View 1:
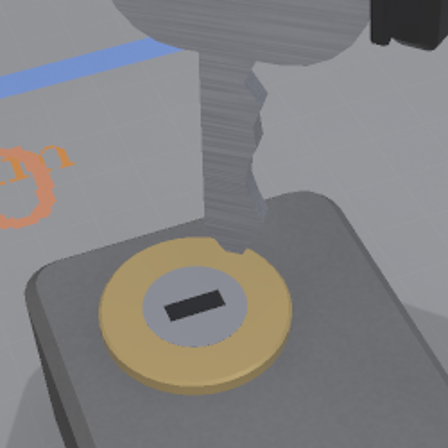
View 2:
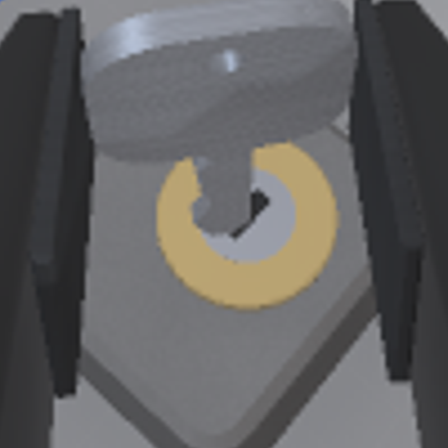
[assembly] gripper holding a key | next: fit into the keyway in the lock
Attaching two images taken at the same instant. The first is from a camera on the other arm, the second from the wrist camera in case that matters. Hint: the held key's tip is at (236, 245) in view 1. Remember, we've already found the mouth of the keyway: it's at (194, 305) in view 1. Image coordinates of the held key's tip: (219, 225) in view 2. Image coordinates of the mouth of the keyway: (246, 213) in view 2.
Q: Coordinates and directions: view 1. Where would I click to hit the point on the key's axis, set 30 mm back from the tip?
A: (236, 11)
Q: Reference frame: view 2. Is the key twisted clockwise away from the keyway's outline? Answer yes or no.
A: Yes
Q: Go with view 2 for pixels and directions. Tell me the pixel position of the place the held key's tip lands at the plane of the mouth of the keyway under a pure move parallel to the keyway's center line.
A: (220, 247)
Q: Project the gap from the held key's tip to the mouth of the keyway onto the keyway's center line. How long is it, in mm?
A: 7.8 mm
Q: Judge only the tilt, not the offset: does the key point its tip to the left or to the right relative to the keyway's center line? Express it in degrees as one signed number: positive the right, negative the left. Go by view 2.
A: -1
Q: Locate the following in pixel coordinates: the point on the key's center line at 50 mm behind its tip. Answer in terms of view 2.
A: (220, 28)
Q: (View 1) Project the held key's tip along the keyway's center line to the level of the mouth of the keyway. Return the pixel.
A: (236, 290)
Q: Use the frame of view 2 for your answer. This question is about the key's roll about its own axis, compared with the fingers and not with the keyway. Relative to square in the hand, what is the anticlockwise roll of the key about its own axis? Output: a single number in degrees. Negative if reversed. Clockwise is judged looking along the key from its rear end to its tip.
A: 8
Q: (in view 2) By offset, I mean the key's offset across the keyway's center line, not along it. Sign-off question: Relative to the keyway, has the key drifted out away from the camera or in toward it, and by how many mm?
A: In toward the camera, 4.4 mm
